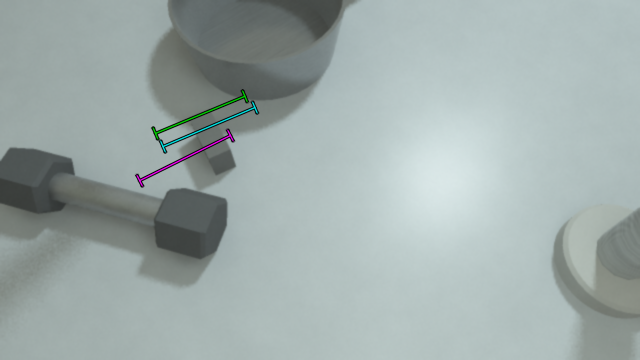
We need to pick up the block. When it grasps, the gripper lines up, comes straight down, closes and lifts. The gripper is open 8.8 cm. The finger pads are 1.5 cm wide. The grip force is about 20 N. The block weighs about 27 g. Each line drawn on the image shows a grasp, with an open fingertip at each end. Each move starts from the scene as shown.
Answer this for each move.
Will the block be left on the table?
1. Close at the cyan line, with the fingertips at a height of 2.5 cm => No
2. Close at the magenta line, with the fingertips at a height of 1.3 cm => No
